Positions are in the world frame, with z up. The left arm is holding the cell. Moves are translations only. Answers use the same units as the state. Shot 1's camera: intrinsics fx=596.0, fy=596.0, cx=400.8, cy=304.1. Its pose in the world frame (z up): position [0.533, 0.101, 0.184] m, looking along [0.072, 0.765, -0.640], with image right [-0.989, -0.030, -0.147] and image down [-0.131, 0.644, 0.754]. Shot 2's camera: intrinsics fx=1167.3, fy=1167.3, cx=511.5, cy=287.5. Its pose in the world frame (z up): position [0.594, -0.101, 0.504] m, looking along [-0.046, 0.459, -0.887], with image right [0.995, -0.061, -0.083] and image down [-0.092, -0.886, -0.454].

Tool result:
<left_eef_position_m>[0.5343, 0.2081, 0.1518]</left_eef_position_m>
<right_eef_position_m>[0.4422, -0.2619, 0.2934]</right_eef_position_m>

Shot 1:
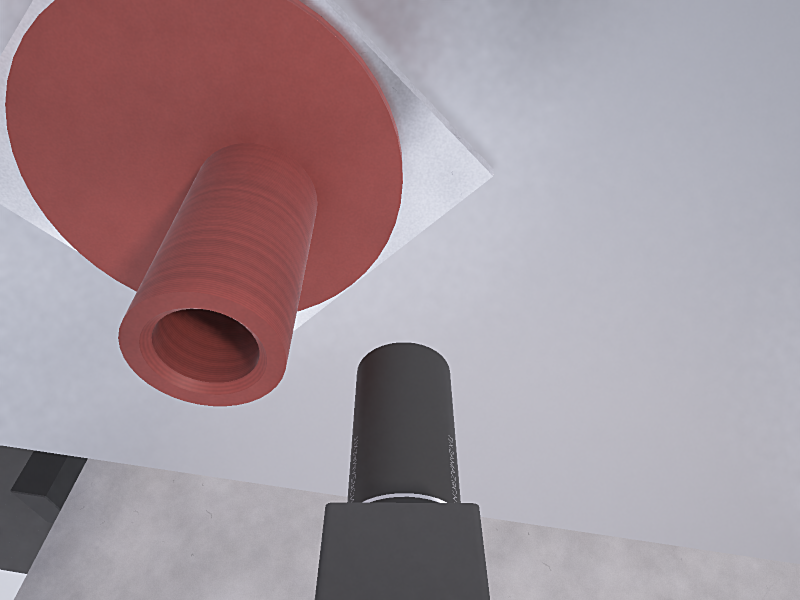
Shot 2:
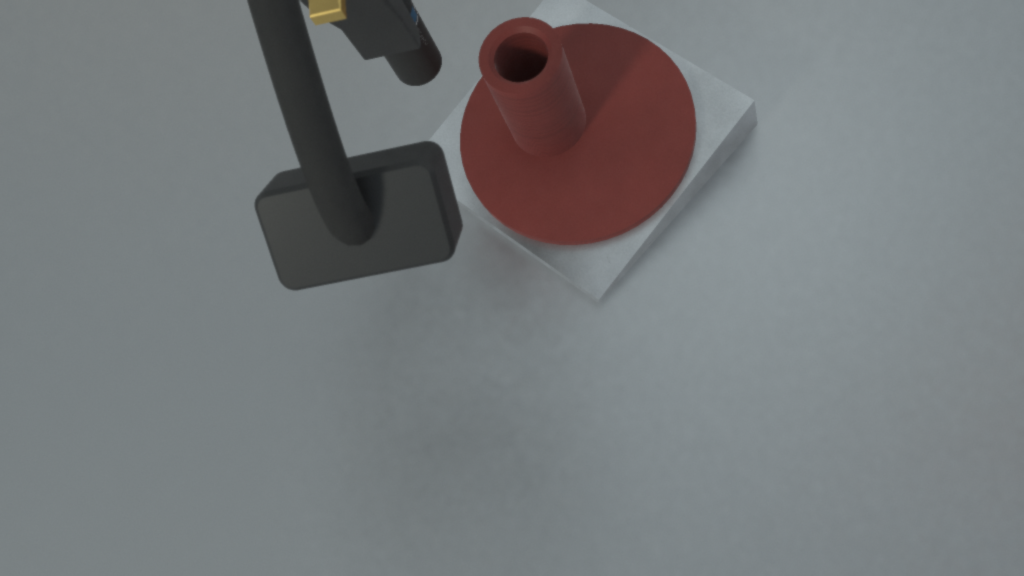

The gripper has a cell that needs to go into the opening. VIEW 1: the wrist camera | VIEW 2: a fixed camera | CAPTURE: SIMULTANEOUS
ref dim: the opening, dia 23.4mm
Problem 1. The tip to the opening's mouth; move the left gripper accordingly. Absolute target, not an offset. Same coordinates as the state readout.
[0.5779, 0.2033, 0.1572]
